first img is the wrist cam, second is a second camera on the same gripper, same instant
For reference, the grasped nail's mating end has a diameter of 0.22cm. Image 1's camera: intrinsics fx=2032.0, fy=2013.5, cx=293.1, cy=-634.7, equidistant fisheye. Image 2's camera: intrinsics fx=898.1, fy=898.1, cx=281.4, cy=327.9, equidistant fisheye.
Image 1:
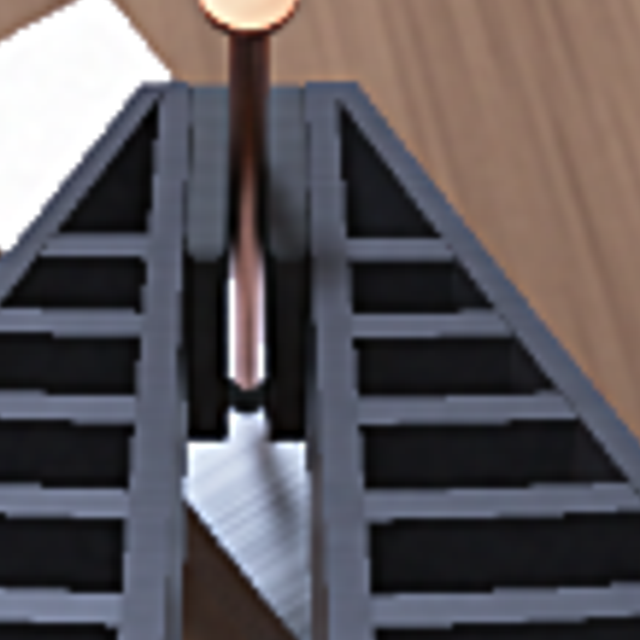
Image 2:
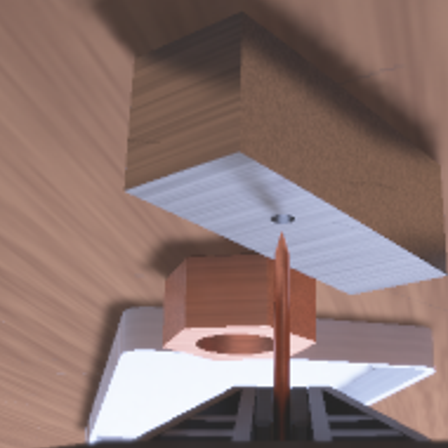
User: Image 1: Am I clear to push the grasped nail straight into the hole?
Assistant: Yes. It's lined up and straight, so push it straight in.
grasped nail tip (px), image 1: [246, 388]
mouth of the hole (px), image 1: [245, 394]
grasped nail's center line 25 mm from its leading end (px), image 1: [247, 251]
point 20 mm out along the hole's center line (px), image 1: [245, 290]
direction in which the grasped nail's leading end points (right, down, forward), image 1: [-0.02, 0.76, 0.65]
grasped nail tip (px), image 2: [282, 233]
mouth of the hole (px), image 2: [282, 219]
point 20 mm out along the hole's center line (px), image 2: [282, 356]
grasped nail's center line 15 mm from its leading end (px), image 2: [281, 336]
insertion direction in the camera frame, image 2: [0.00, -0.97, 0.26]
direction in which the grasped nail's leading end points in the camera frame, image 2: [0.00, -0.96, 0.26]
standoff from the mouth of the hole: 2.3 mm
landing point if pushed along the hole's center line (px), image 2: [282, 218]
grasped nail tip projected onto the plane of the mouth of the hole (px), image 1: [246, 399]
